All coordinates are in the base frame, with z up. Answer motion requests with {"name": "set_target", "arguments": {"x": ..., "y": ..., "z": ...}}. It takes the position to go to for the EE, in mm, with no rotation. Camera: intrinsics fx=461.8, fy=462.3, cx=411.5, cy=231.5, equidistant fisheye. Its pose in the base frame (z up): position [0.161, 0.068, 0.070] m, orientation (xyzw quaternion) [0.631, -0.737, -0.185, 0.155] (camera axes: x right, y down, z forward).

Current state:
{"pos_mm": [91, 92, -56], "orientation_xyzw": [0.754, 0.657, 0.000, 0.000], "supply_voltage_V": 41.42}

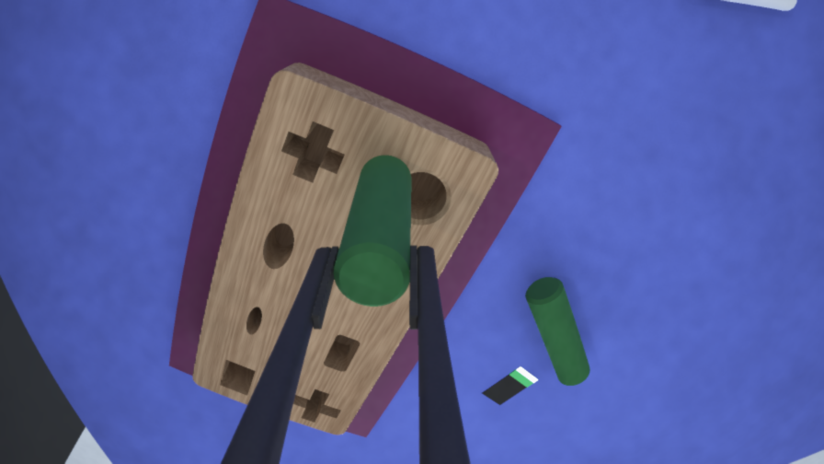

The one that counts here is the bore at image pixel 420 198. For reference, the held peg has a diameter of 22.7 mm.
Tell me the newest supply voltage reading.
41.42 V
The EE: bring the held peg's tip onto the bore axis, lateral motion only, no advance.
{"name": "set_target", "arguments": {"x": 79, "y": 78, "z": -56}}
